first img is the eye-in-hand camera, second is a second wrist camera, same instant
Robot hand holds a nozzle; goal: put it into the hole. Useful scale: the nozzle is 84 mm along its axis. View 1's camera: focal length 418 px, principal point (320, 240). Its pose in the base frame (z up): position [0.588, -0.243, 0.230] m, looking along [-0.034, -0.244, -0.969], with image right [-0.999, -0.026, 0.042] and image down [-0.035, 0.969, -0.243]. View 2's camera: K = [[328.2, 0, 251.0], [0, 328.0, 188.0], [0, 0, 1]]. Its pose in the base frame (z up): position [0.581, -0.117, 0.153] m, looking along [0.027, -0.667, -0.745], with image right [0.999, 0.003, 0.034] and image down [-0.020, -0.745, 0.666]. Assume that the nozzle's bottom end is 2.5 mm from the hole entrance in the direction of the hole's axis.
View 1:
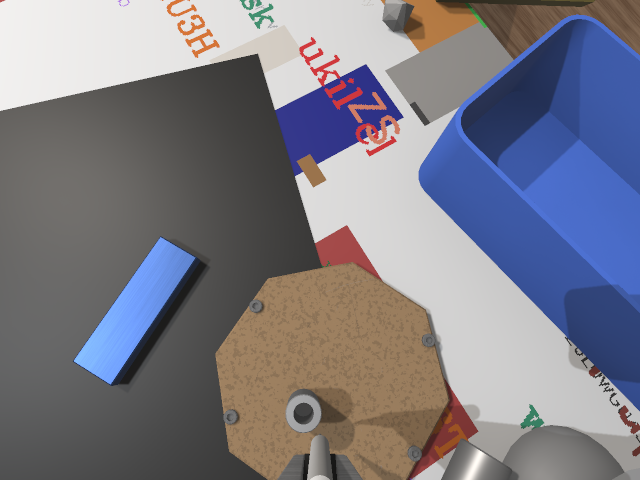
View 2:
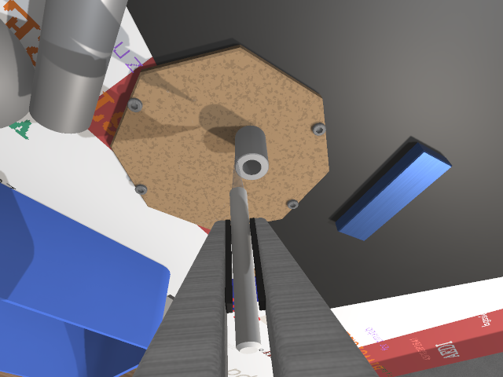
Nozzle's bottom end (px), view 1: (319, 434)
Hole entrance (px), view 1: (303, 413)
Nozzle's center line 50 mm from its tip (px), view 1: (319, 460)
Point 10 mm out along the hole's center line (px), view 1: (303, 417)
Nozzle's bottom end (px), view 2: (235, 157)
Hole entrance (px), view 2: (251, 167)
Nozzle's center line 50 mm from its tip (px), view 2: (241, 248)
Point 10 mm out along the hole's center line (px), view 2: (252, 181)
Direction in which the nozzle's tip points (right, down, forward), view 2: [-0.08, -0.69, 0.72]
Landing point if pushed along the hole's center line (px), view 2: (235, 153)
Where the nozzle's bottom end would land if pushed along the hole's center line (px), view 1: (319, 433)

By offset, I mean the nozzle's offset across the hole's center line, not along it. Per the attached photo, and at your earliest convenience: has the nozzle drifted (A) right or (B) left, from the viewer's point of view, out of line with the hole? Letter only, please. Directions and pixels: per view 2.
B

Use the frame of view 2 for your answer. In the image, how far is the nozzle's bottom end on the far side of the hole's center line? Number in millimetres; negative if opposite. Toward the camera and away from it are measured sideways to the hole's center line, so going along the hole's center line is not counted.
-8

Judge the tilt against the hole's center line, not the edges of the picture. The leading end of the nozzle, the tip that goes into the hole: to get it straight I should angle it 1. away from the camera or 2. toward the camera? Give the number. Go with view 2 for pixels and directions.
1

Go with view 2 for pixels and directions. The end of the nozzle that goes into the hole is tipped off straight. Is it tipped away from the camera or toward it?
toward

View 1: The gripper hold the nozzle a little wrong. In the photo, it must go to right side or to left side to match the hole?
Left side

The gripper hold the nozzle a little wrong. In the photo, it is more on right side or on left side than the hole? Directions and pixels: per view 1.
Right side
